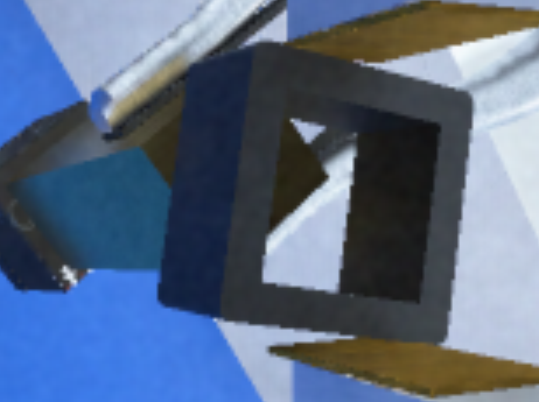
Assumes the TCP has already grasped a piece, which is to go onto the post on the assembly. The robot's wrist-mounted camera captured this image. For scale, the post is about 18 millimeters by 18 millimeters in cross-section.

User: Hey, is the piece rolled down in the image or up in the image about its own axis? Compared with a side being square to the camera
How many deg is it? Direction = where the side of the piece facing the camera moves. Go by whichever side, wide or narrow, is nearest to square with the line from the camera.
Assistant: 10° up
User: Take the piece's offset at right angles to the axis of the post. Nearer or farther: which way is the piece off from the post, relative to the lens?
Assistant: Farther
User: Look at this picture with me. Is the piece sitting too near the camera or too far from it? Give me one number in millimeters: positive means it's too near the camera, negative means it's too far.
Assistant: -2.6 mm
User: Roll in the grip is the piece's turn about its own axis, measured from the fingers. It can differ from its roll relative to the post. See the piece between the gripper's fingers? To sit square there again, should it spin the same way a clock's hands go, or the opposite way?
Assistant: It should spin the opposite way to a clock's hands, by 10°.
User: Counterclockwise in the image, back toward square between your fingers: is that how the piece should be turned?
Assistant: Yes
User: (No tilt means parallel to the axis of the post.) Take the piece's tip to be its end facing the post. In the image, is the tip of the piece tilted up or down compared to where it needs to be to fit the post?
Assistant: up
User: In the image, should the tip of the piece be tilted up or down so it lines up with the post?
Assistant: down
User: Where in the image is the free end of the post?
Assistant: (239, 162)
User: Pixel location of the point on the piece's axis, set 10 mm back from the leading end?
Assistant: (326, 199)
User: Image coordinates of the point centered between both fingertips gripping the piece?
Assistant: (325, 199)
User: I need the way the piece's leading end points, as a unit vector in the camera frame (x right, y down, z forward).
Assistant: [-0.43, 0.01, 0.90]
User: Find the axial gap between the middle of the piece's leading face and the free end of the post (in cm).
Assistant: 0.31
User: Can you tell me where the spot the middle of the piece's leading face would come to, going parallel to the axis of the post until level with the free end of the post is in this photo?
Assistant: (265, 201)
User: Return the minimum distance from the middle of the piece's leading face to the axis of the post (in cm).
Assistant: 0.57
